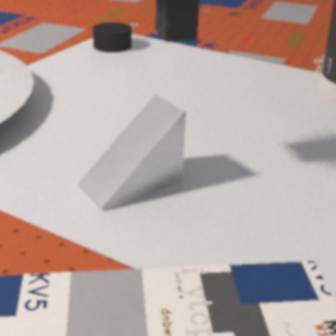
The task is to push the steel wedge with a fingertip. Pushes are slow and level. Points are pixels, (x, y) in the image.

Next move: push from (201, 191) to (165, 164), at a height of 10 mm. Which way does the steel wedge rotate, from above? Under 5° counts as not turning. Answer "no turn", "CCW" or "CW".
CCW
